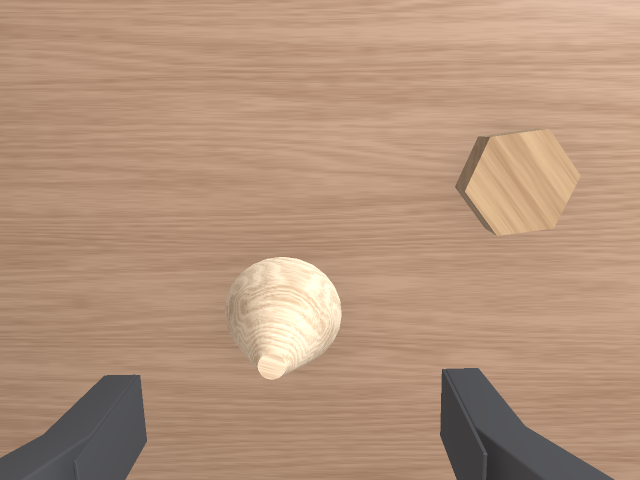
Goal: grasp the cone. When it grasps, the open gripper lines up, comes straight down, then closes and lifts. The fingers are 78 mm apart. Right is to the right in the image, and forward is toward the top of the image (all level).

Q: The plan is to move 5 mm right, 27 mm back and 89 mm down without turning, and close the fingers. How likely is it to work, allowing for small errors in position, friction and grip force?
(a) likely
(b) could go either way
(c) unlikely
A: b
